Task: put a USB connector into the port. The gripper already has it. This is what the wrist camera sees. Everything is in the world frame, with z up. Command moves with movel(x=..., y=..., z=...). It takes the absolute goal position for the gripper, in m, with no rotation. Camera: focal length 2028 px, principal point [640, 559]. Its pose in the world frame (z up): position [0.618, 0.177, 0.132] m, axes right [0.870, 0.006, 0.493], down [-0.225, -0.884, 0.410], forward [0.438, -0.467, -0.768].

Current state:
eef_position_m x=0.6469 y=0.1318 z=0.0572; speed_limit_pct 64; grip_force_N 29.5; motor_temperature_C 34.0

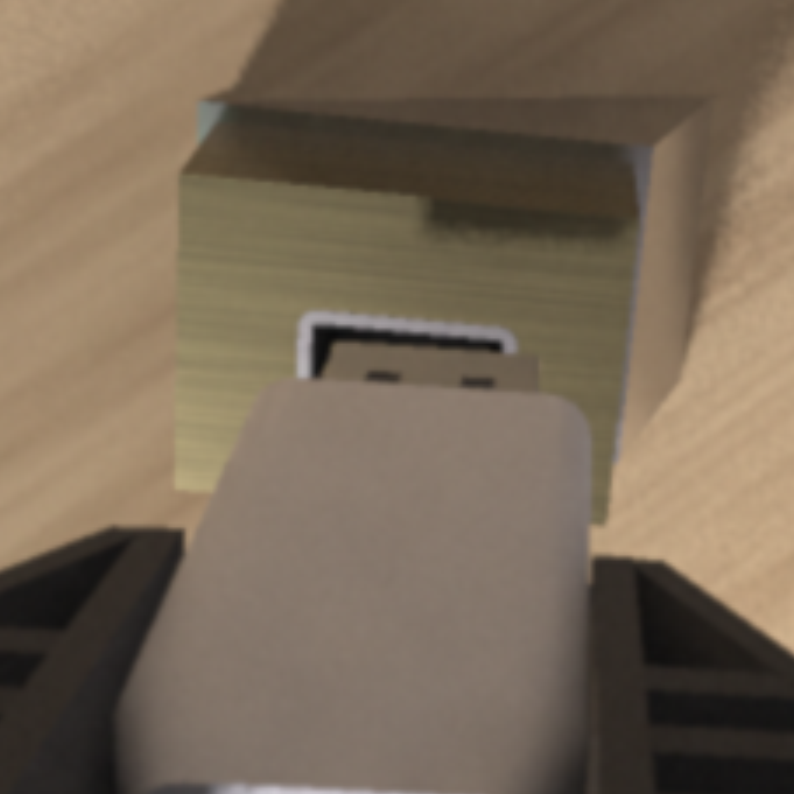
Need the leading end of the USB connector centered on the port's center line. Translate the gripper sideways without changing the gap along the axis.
movel(x=0.6445, y=0.1294, z=0.0561)
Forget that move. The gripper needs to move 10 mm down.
movel(x=0.6469, y=0.1318, z=0.0472)
